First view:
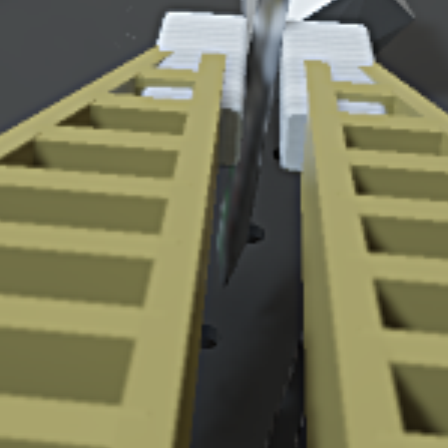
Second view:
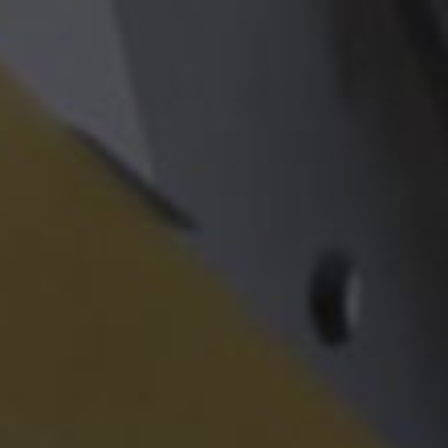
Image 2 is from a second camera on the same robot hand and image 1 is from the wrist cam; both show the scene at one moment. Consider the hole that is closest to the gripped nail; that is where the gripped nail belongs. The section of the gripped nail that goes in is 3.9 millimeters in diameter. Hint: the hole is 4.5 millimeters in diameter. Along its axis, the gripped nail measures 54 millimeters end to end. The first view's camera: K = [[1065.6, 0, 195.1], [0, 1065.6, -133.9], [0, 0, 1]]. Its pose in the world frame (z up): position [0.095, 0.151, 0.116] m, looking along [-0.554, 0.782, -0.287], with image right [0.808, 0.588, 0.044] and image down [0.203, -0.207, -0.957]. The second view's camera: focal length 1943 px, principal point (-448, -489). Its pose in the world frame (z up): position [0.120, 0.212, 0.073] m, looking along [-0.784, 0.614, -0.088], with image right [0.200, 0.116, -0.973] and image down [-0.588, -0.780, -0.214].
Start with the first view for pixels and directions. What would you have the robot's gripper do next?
Tilt the gripped nail's back end 6.7 degrees left and 15.4 degrees to the near side, pivoting on its tip. Move the gripped nail 2 mm left. Then slide it straight in.
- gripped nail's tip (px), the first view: (223, 286)
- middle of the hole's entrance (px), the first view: (202, 336)
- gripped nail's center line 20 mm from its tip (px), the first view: (251, 127)
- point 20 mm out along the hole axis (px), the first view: (210, 198)
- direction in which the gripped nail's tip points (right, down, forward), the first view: [-0.17, 0.98, 0.03]
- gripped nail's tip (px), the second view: (195, 231)
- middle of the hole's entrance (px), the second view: (333, 297)
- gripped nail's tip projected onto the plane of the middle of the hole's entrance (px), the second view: (350, 261)
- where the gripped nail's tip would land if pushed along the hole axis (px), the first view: (219, 338)
